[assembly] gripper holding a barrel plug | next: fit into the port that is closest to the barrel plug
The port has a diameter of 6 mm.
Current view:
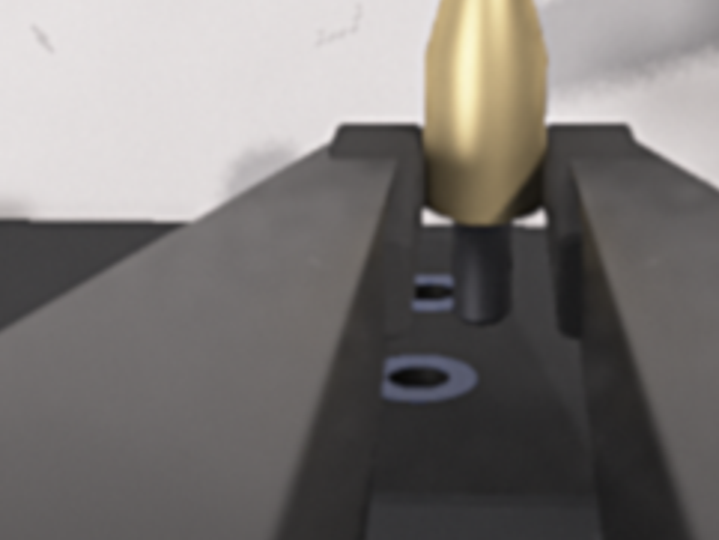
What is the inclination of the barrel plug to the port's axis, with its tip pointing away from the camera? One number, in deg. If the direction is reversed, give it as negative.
2
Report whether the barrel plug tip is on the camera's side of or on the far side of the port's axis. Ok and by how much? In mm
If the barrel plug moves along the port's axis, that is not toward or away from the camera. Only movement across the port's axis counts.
Camera's side, 1.1 mm
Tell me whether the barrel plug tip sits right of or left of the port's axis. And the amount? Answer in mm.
Right, 5.7 mm
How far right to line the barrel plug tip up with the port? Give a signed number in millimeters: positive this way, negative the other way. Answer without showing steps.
-5.7
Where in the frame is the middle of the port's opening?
(418, 377)
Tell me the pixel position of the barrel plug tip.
(481, 318)
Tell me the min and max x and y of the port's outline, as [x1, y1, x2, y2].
[386, 365, 450, 390]
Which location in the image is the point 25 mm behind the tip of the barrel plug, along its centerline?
(486, 52)
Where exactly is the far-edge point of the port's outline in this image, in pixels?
(419, 365)
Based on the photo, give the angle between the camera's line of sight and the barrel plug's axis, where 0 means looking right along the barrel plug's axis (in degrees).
68°
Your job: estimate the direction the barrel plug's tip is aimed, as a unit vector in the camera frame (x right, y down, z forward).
[-0.02, 0.95, 0.31]
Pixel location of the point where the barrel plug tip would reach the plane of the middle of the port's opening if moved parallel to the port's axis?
(480, 382)
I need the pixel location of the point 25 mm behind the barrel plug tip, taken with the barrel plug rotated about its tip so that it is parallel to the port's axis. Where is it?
(483, 50)
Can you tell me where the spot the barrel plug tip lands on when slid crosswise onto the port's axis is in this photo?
(418, 313)
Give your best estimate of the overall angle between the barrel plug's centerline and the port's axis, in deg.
2°
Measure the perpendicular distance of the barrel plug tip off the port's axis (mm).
5.8 mm
